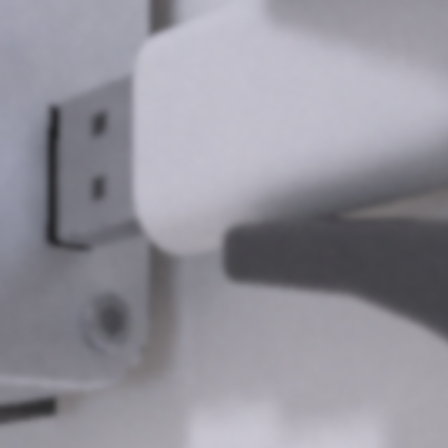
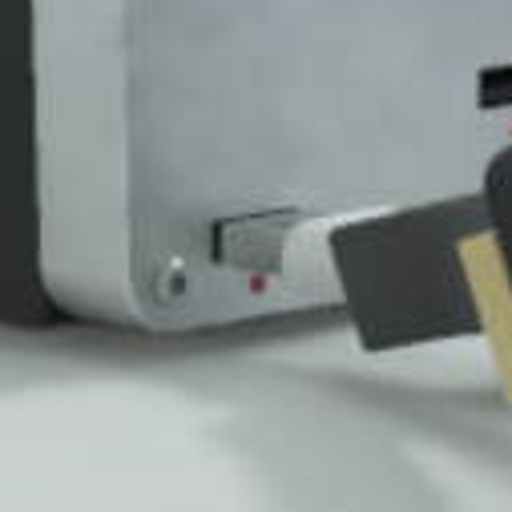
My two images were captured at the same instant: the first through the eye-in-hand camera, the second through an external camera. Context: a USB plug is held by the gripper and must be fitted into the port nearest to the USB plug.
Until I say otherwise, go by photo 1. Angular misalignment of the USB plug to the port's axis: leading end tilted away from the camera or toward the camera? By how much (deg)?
toward, 0.3 deg
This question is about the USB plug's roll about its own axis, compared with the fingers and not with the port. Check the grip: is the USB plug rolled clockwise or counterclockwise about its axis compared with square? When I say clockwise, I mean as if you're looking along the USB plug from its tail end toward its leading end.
clockwise
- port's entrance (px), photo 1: (70, 177)
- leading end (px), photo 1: (79, 174)
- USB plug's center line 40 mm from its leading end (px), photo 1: (440, 54)
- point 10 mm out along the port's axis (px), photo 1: (144, 153)
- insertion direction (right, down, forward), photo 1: [-0.70, 0.21, 0.68]
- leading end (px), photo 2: (264, 236)
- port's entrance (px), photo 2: (255, 235)
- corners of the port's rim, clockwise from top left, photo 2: (210, 220), (298, 206), (299, 250), (211, 265)
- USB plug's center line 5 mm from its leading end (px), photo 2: (296, 242)
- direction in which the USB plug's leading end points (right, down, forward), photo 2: [-0.76, -0.12, 0.63]
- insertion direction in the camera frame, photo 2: [-0.76, -0.11, 0.63]
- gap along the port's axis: 1.3 mm
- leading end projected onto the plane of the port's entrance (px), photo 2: (255, 235)
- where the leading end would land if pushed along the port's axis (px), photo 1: (69, 177)
